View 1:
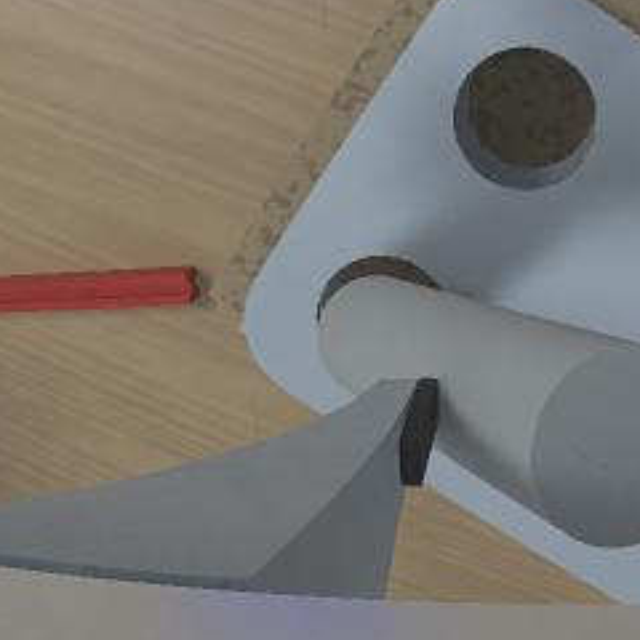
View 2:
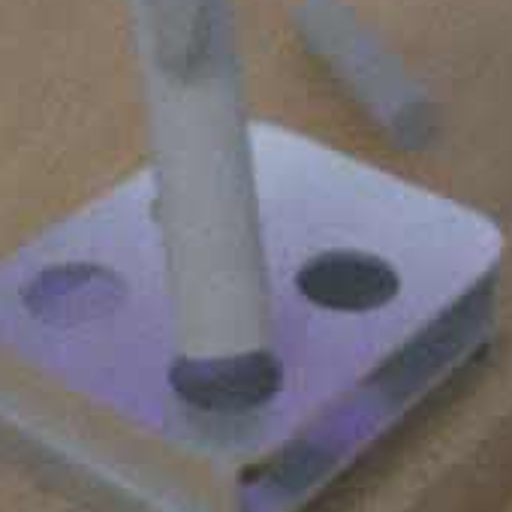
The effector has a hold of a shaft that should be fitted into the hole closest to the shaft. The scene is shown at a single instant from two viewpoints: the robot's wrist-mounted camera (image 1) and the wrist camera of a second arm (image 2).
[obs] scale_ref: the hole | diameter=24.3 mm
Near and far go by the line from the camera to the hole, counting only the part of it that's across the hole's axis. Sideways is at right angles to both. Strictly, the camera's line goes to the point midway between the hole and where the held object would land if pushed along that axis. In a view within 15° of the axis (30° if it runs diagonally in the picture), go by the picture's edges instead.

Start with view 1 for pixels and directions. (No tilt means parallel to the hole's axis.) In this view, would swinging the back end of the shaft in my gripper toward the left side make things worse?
No

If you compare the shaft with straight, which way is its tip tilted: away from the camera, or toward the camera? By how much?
Away from the camera, 23 degrees

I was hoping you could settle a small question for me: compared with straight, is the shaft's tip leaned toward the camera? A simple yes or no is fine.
No
